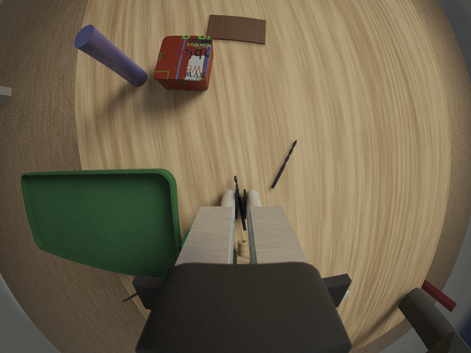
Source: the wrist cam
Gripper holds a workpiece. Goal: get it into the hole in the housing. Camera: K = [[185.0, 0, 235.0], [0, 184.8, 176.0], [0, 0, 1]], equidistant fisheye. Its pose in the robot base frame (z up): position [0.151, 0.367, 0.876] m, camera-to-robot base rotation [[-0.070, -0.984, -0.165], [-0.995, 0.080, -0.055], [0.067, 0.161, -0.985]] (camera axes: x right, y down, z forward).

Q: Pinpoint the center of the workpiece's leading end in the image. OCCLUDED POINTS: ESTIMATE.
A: (245, 230)

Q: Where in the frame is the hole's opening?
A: (242, 241)

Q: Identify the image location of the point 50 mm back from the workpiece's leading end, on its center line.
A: (235, 176)

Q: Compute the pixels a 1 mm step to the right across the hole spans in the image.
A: 1.1

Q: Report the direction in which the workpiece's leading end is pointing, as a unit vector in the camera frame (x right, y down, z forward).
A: [0.18, 0.98, 0.03]

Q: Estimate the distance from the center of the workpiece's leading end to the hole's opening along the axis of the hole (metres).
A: 0.0114 m

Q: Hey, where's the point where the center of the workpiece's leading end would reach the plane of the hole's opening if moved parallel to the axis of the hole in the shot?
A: (245, 241)

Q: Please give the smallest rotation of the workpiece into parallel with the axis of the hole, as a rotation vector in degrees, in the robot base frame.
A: [0, -8, -9]

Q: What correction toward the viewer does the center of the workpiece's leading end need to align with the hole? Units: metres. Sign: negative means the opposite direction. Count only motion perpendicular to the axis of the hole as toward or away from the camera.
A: 0.0006

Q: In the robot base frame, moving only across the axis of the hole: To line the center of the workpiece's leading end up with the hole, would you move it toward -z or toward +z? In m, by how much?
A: +z, 0.0003 m

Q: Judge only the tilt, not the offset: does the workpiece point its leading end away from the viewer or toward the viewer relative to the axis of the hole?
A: Toward

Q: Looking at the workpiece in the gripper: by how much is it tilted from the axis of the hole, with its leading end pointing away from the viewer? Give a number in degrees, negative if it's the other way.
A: -7

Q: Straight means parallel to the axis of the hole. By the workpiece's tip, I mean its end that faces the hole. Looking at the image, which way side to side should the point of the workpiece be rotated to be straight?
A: Left

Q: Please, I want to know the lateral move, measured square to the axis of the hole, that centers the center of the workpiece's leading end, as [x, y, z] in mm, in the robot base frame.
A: [0.1, 2.4, 0.3]
